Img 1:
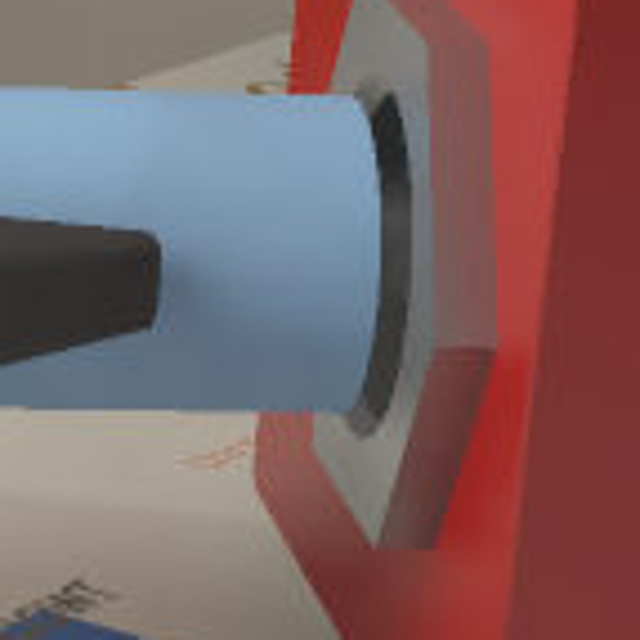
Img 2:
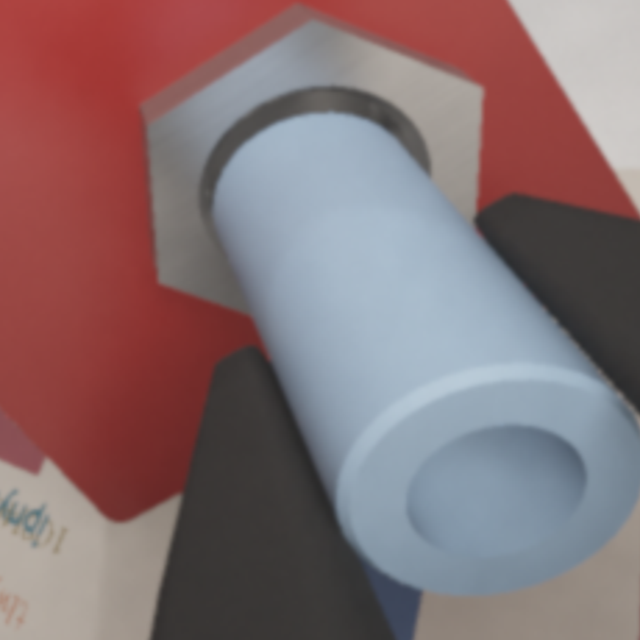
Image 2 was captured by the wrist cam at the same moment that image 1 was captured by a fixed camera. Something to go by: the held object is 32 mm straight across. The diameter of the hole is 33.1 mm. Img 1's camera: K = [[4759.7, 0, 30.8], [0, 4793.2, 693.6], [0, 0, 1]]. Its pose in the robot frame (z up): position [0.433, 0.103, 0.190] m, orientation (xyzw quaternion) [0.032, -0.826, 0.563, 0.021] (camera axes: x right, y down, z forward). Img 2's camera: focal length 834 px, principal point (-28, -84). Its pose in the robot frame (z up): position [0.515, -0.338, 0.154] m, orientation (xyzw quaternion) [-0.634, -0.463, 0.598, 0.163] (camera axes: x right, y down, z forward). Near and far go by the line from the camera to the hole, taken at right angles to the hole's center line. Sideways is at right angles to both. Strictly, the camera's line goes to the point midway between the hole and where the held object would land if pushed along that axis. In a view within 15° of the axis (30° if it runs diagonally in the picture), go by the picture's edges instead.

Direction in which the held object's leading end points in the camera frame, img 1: [0.99, 0.00, 0.16]
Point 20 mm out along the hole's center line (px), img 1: (174, 251)
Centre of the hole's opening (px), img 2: (314, 189)
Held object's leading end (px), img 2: (314, 202)
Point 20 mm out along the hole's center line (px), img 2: (371, 277)
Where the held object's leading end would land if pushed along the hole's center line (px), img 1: (364, 255)
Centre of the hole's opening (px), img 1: (367, 256)
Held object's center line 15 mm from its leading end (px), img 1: (199, 252)
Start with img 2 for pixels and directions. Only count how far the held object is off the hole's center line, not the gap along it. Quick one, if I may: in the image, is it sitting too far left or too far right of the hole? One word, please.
left
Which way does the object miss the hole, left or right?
left
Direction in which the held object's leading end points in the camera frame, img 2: [0.00, -0.30, 0.95]
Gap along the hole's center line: 2 mm
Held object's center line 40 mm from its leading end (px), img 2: (453, 425)
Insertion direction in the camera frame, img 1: [0.99, 0.01, 0.17]
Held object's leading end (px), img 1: (344, 255)
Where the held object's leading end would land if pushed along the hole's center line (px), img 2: (309, 194)
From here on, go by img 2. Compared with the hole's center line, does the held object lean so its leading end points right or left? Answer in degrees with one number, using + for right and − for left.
0
